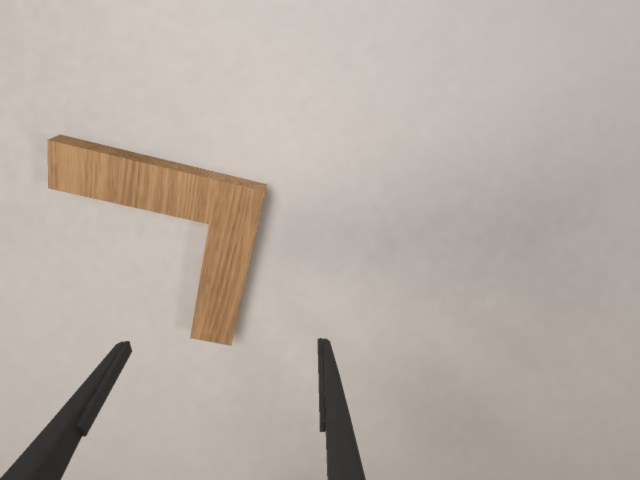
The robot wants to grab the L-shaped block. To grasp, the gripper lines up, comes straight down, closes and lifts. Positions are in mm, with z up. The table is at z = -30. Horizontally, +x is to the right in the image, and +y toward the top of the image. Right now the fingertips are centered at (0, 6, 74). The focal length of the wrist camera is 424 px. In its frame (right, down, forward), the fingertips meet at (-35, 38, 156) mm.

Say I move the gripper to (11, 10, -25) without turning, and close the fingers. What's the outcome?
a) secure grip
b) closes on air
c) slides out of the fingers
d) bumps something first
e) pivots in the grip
d

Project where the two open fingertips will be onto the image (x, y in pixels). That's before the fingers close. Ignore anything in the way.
(214, 223) and (333, 221)

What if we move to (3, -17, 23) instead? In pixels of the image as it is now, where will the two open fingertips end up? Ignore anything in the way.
(184, 312) and (321, 310)

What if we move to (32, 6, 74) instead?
(217, 344) and (401, 341)
